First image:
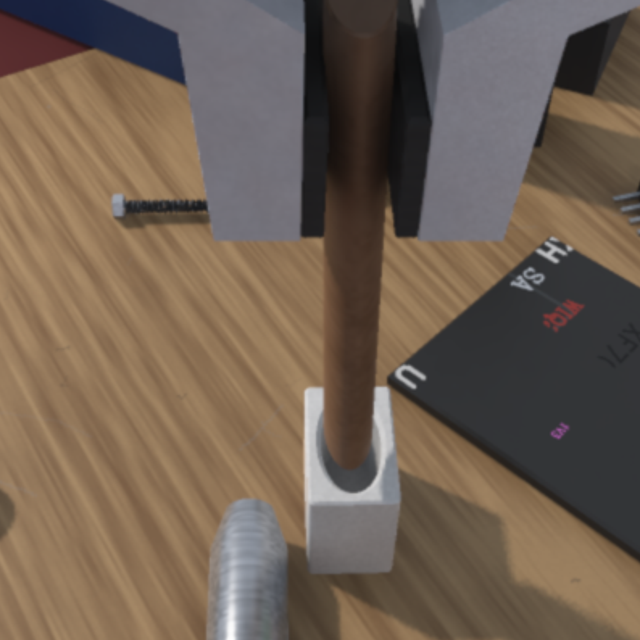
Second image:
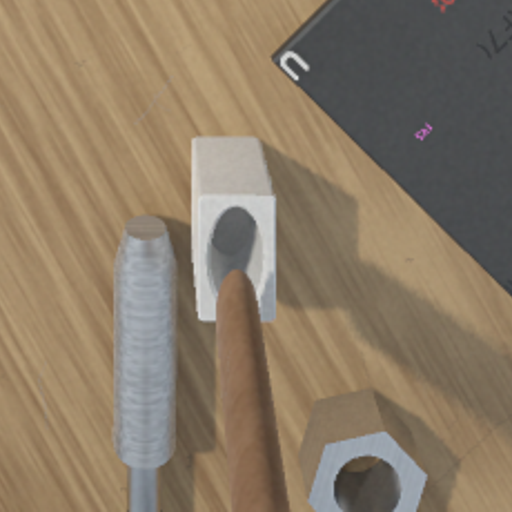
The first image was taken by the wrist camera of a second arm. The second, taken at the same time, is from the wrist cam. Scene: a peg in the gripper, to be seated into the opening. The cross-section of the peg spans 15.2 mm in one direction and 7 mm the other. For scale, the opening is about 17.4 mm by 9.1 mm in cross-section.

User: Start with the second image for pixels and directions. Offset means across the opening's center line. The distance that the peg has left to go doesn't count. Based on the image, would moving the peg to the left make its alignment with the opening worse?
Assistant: Yes
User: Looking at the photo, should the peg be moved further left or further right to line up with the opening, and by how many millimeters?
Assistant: Further right, 1.5 mm
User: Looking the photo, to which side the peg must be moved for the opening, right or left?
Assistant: Right
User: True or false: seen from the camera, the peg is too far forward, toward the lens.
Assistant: False
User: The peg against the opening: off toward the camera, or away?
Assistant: away
